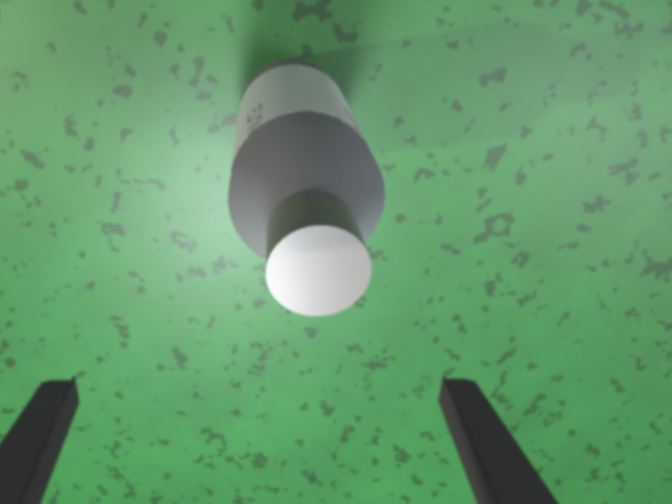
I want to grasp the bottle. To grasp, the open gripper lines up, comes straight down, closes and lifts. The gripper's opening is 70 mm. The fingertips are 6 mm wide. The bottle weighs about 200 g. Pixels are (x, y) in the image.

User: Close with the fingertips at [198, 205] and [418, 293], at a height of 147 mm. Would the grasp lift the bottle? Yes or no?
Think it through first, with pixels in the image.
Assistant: Way in: clear.
The fingers overlap it by 12 mm from their tips.
Width at the pads: 27 mm
Once gripped, the pads press on it head-on.
Weight: about 200 g
Center of mass: [298, 157], 1 mm horizontally from the middle of where it's gripped
The pads can hold that.
Answer: Yes
